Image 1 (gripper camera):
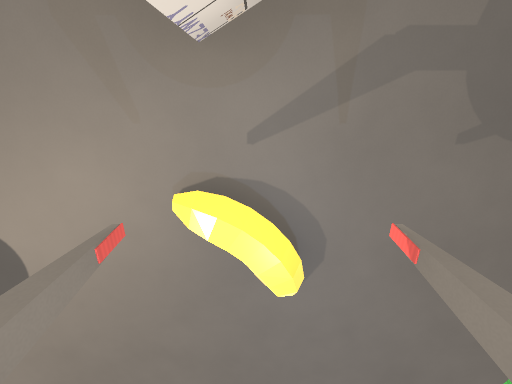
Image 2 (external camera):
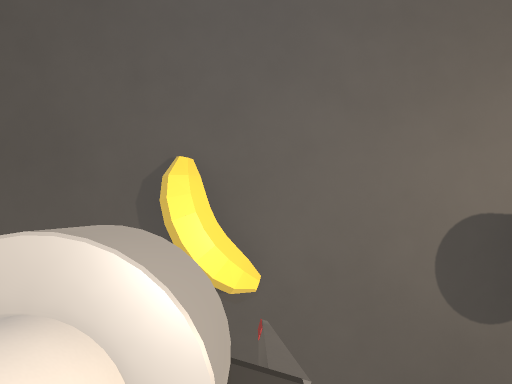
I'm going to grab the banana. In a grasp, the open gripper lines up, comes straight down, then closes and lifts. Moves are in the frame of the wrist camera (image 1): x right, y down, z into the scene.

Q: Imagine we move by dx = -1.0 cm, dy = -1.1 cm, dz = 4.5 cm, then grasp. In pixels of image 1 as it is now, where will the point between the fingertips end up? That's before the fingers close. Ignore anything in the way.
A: [239, 198]

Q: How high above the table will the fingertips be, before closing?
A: 1.0 cm

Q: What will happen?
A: It slips out as the fingers close.

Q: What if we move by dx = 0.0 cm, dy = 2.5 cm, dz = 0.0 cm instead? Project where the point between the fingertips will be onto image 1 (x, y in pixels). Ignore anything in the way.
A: [257, 292]

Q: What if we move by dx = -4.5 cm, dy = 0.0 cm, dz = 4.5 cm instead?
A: [179, 217]

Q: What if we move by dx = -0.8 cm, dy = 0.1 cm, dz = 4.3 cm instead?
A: [242, 219]

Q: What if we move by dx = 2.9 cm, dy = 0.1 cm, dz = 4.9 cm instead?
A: [305, 218]

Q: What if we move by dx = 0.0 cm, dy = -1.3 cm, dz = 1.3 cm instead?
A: [256, 196]

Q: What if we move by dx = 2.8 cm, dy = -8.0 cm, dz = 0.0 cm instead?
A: [327, 31]

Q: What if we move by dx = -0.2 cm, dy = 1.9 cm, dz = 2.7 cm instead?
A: [253, 258]
